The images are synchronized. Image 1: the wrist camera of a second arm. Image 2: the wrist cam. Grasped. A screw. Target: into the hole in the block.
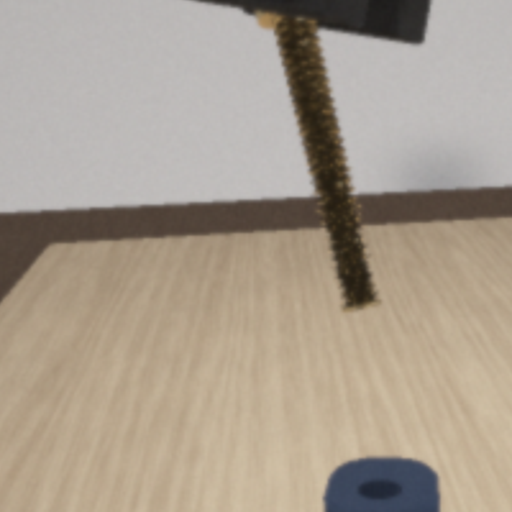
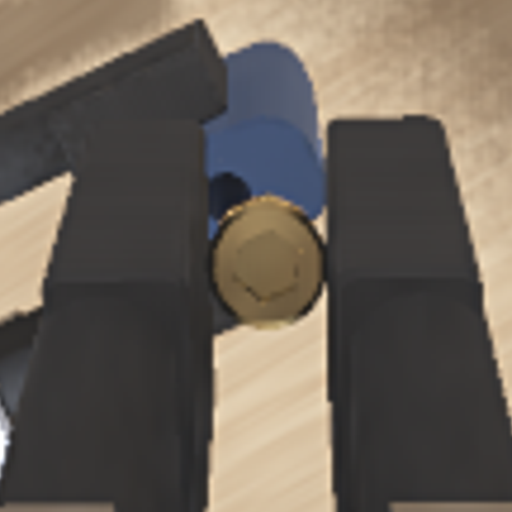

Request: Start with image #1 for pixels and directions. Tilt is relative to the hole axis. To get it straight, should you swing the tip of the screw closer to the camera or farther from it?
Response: farther

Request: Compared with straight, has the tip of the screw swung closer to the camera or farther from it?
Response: closer

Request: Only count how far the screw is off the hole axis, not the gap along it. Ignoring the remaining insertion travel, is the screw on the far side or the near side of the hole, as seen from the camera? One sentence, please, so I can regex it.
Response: It is on the far side.

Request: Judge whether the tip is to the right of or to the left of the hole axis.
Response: left

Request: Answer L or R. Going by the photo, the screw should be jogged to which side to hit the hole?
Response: R

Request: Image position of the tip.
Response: (362, 308)

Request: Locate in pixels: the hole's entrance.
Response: (379, 489)

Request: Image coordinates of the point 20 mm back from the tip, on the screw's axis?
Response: (327, 163)

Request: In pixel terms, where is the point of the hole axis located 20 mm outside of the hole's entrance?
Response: (377, 348)

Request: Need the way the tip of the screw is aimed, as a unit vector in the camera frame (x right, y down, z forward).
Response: [0.23, 0.96, 0.14]

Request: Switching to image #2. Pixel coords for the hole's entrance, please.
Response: (226, 198)

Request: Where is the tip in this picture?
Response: (265, 222)

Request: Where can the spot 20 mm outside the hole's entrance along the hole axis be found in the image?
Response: (220, 253)

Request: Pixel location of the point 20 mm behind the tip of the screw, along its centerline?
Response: (266, 238)

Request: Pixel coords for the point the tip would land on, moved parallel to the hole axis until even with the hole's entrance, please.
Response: (266, 159)

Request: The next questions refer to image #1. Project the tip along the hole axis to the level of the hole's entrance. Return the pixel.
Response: (366, 470)
